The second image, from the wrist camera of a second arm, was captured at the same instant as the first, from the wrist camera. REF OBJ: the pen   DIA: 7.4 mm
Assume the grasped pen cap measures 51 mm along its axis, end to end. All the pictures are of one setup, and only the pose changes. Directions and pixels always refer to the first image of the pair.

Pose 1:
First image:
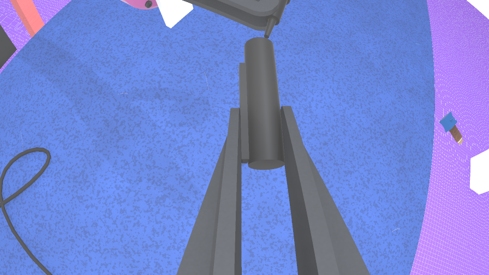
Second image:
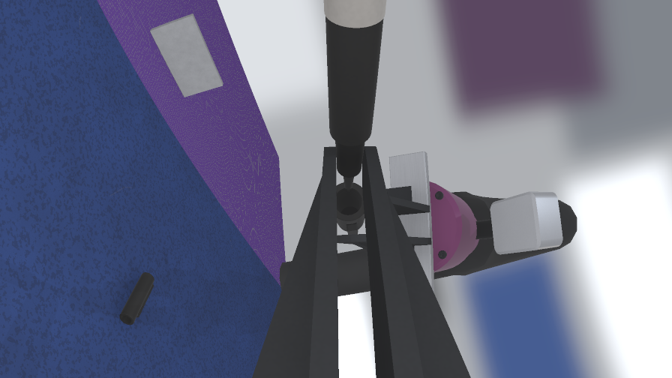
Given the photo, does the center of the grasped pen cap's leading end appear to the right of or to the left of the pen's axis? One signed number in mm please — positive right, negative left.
-1.6

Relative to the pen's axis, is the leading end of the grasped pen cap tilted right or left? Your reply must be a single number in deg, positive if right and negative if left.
-18
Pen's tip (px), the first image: (266, 36)

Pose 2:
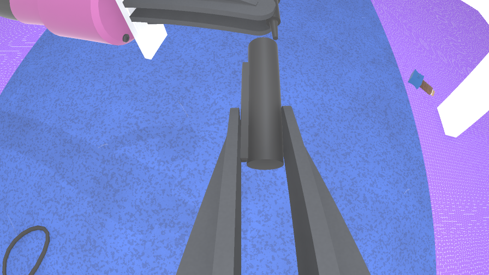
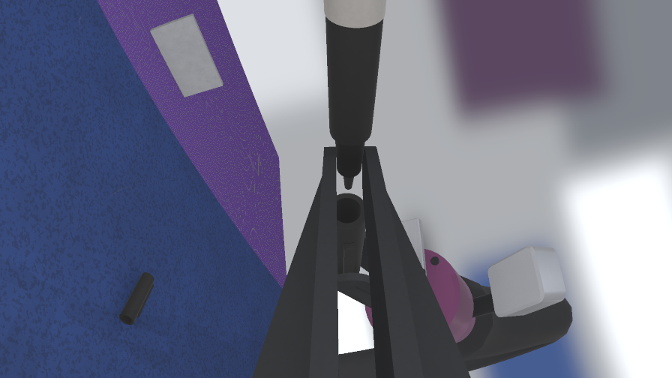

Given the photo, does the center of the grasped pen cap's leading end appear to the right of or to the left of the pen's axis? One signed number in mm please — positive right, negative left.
-5.7

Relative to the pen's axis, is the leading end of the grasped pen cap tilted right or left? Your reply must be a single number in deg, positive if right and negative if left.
2
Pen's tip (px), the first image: (275, 38)

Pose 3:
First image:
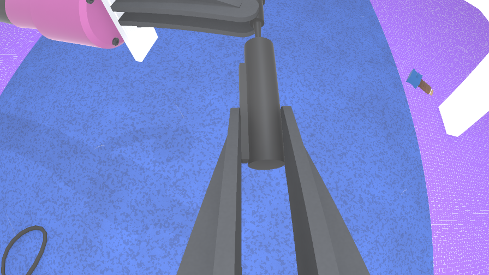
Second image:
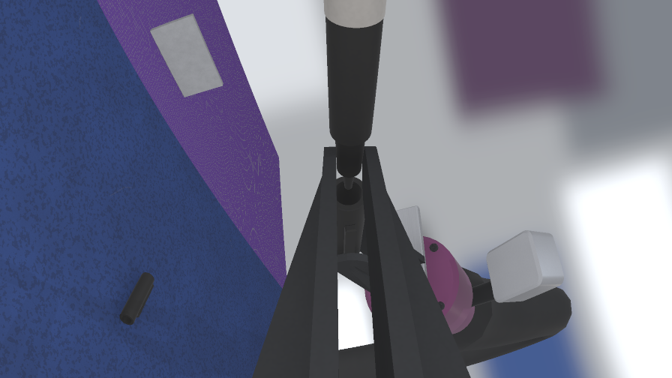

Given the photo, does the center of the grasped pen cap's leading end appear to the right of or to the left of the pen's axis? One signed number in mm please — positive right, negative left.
0.0

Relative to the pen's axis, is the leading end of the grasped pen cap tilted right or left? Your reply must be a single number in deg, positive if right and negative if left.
0
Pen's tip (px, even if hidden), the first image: (258, 39)

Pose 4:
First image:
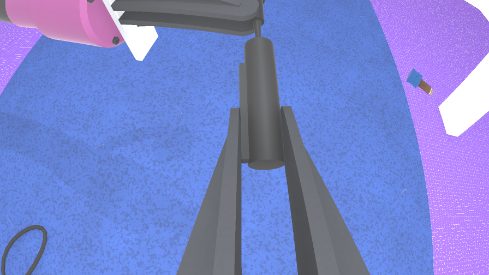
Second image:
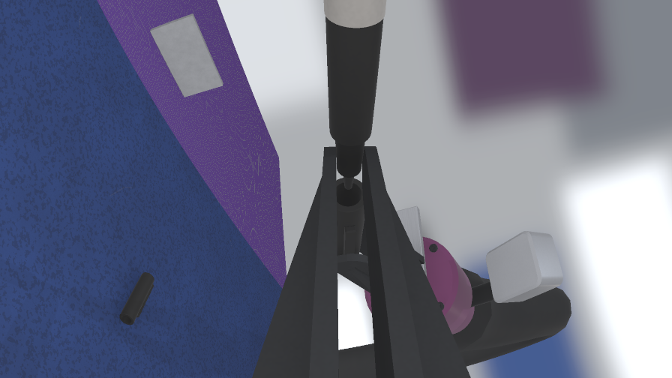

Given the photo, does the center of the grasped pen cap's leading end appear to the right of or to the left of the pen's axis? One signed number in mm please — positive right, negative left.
0.0

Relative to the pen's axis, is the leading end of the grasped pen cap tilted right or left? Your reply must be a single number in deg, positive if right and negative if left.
0
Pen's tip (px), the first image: (258, 38)
